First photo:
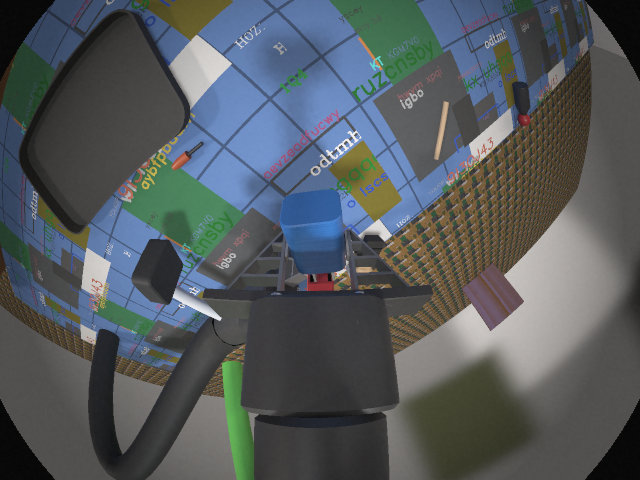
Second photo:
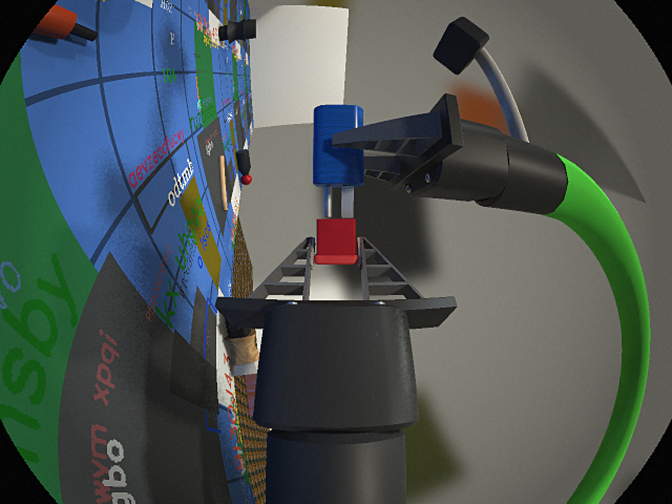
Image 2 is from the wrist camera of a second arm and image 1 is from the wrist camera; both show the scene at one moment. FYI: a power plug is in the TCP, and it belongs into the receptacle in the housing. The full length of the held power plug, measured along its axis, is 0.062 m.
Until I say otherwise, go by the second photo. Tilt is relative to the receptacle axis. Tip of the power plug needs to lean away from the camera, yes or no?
No
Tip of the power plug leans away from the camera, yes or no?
Yes
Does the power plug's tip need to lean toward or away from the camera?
It needs to lean toward the camera.
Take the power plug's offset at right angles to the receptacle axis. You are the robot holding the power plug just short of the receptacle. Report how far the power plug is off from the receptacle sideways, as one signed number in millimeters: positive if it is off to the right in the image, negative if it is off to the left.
+1 mm
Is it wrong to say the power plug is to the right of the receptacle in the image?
No
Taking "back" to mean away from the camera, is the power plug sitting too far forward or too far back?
too far back
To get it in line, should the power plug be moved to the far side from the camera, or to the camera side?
To the camera side, 3 mm.
